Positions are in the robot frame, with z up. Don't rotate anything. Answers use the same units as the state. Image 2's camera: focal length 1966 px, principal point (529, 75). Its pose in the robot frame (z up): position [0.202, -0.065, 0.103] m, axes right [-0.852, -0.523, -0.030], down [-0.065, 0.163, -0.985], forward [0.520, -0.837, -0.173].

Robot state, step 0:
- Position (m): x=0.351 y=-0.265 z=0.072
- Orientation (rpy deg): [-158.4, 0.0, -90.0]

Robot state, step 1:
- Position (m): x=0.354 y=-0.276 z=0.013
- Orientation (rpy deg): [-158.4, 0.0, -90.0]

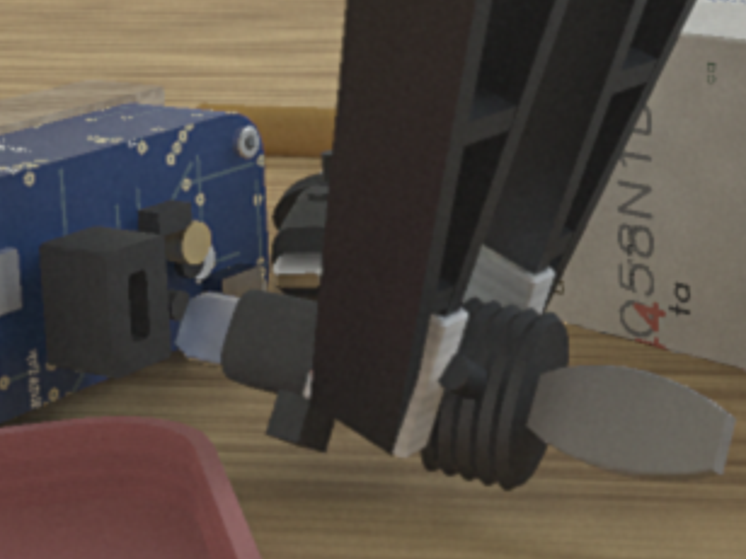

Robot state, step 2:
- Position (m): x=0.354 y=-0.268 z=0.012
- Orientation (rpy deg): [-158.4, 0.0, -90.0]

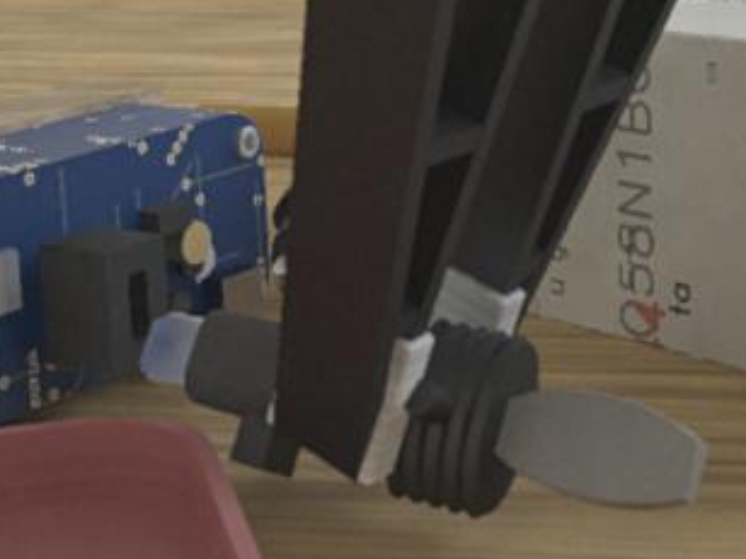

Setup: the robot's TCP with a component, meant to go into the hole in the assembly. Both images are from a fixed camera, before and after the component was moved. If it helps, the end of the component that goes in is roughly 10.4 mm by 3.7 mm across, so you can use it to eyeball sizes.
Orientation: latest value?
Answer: [-158.4, 0.0, -90.0]
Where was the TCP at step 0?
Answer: x=0.351 y=-0.265 z=0.072
